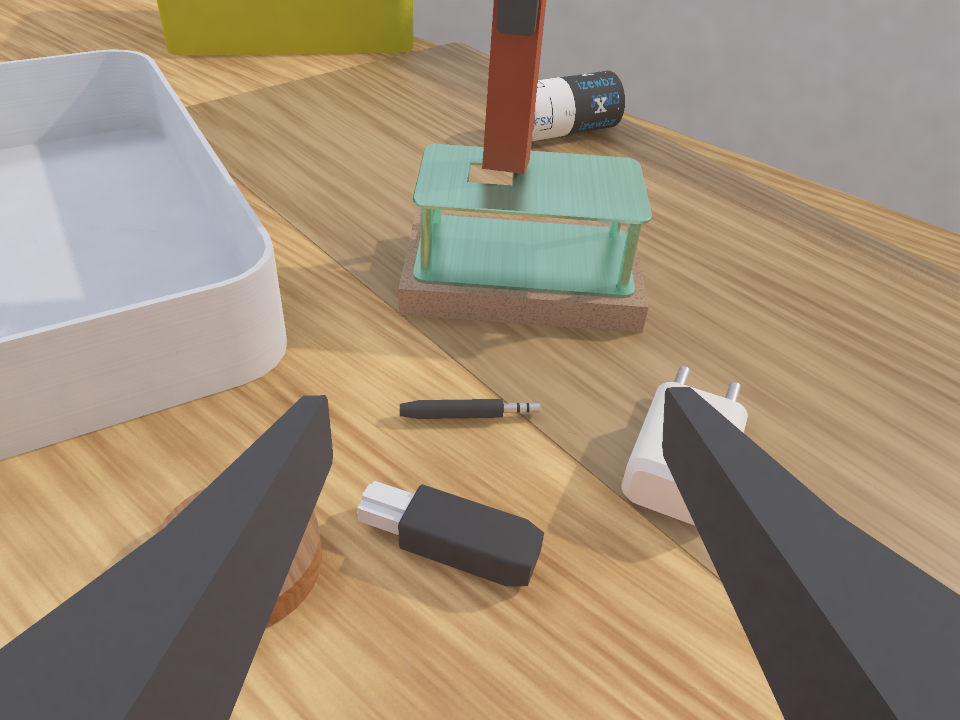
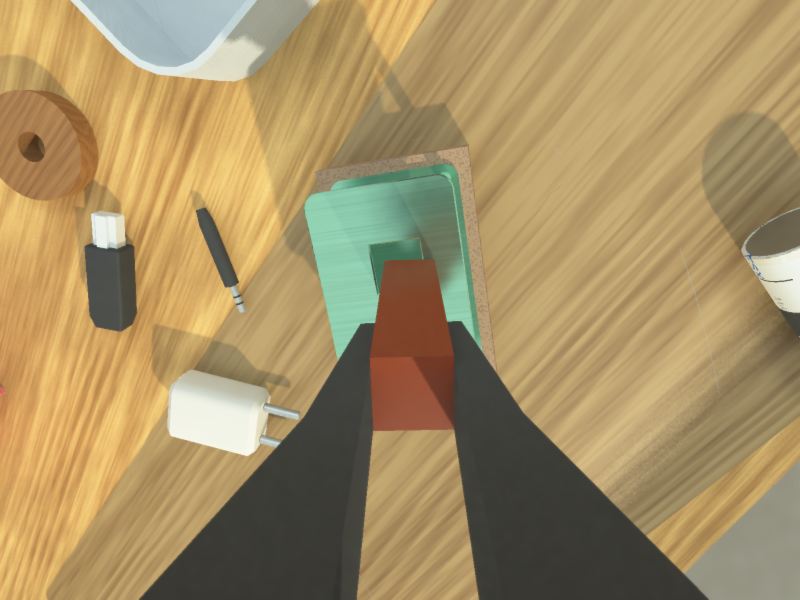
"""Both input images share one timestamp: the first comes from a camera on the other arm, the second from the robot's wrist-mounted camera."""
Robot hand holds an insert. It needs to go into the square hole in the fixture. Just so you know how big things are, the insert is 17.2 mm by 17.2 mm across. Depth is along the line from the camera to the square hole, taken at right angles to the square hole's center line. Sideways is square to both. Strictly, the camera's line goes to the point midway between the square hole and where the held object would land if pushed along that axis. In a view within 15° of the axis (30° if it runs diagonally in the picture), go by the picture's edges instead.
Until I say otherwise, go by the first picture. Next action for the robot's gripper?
Swing the insert's tail end 8° nearer to the camera, pivoting on its tip. Turn it 8° anticlockwise, as seen from its tail end. Shift the insert 6 mm to the left and 4 mm nearer to the camera. Then guide it straight in.
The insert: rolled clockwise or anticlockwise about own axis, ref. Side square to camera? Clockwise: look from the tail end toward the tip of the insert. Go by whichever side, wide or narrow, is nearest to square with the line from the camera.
clockwise
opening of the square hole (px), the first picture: (491, 172)
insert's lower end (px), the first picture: (506, 164)
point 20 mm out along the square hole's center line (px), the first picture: (494, 126)
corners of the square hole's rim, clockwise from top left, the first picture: (471, 161), (513, 164), (512, 184), (468, 181)
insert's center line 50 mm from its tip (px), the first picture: (517, 35)
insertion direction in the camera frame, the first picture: [-0.05, 0.75, 0.66]
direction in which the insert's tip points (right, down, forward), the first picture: [-0.07, 0.83, 0.56]
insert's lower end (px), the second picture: (410, 283)
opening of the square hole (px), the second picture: (398, 266)
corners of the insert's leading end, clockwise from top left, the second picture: (384, 260), (434, 259), (434, 306), (386, 307)
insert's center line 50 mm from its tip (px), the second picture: (411, 339)
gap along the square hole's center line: 2 mm
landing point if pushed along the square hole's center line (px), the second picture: (410, 281)
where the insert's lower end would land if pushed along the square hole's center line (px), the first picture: (505, 169)
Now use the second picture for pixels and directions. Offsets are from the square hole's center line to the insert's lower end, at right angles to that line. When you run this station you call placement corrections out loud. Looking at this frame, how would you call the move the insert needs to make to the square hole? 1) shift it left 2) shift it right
1
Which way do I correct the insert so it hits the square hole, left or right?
left
